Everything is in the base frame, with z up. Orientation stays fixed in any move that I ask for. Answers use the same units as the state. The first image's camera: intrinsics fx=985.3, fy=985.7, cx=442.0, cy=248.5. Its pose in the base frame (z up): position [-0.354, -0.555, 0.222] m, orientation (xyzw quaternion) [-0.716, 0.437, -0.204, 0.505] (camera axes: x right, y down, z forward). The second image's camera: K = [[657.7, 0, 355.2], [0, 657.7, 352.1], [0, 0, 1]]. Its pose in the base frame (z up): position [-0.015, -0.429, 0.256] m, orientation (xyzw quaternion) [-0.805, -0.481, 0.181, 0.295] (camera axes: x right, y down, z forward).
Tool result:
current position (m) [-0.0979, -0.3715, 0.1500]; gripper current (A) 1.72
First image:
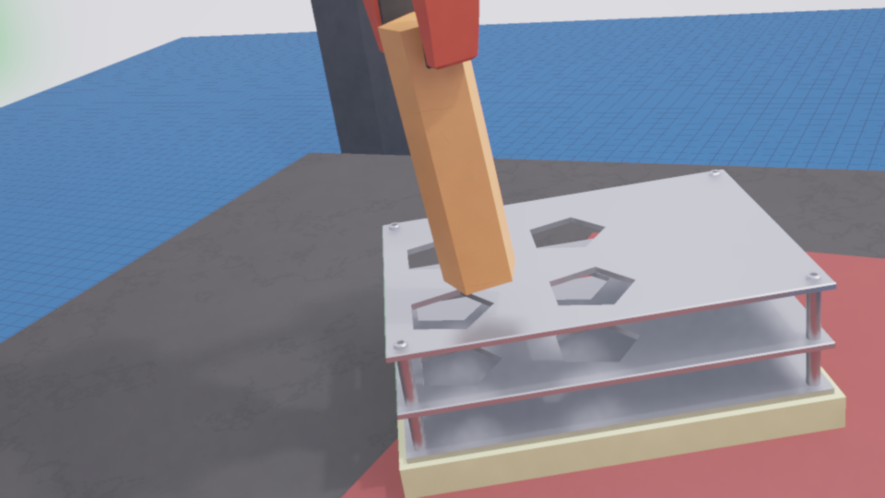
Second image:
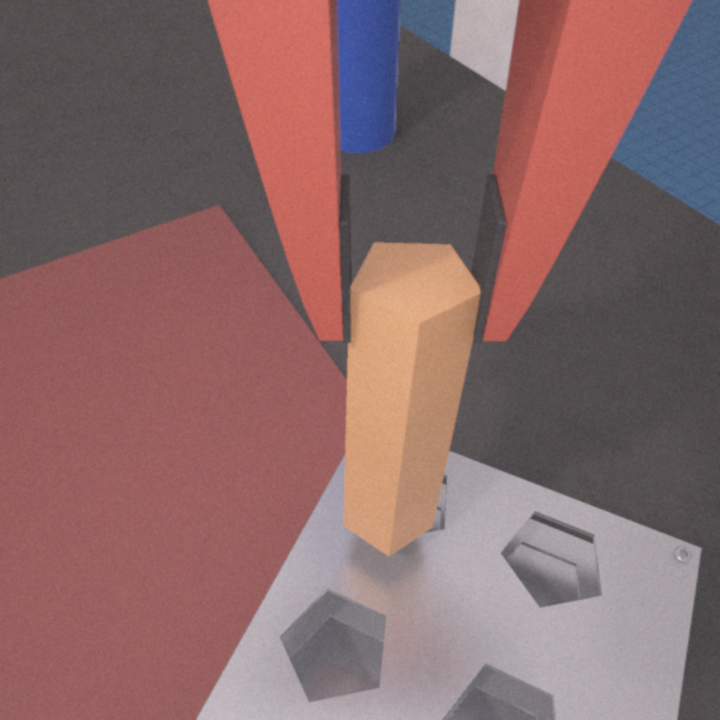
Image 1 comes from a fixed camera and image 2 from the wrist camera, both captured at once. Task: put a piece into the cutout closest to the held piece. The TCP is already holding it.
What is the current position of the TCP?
[-0.0979, -0.3715, 0.1500]

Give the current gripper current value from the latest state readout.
1.72 A

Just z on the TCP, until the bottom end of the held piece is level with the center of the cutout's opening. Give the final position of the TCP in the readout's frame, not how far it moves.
[-0.0979, -0.3715, 0.1377]
